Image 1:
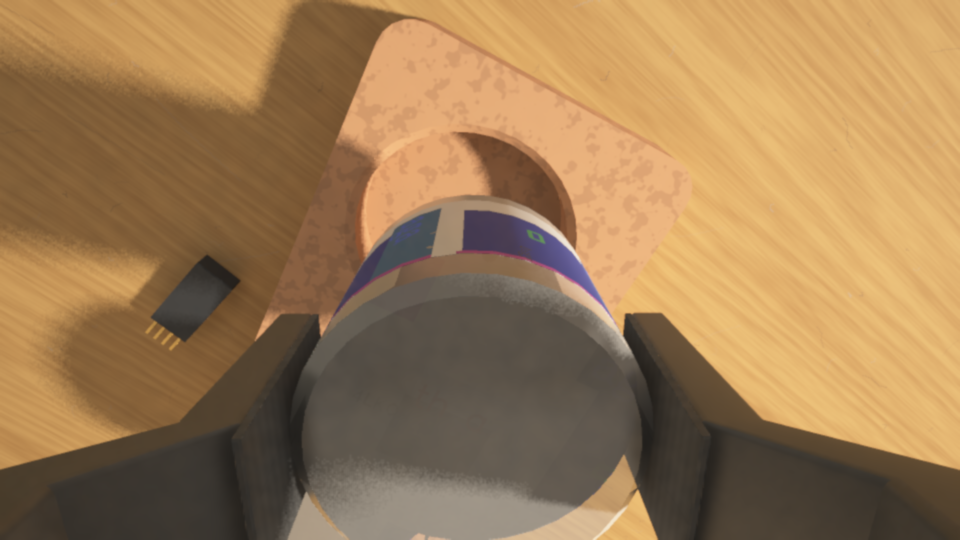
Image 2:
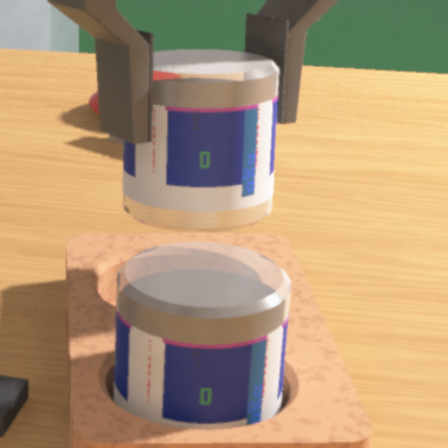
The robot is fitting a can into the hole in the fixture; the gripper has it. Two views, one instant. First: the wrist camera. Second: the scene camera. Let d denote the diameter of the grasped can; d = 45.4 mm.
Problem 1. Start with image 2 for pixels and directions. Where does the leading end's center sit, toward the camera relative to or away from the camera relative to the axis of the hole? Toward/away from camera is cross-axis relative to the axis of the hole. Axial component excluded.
Toward

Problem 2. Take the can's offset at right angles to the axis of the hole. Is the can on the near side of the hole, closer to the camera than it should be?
Yes

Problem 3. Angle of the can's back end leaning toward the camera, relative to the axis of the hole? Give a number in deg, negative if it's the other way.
-5

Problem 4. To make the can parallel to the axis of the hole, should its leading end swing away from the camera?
Yes

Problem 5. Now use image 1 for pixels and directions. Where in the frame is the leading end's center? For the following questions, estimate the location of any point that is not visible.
(472, 305)

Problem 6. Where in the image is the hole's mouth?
(460, 241)

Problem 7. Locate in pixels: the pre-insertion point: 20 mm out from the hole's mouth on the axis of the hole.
(455, 278)

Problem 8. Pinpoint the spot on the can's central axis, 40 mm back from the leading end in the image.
(472, 423)

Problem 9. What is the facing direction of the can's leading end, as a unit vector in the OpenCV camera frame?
[-0.01, -0.33, 0.94]

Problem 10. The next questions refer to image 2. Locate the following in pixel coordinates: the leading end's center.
(196, 212)

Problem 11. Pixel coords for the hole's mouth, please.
(176, 280)

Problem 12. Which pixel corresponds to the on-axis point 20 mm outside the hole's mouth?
(179, 222)

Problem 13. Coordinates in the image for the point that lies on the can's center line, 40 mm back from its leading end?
(200, 82)

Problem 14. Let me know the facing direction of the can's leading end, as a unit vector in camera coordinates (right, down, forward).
[0.01, 0.94, 0.34]

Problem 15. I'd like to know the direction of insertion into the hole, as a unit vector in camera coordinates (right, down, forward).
[0.00, 0.91, 0.42]

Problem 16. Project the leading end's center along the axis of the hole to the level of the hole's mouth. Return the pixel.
(192, 283)

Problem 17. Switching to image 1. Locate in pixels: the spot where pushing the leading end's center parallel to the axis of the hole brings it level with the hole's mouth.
(475, 257)

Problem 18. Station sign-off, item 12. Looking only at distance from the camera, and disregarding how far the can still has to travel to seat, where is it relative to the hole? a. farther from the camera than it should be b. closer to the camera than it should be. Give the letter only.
a

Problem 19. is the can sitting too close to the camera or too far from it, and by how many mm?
too far from the camera, 4 mm
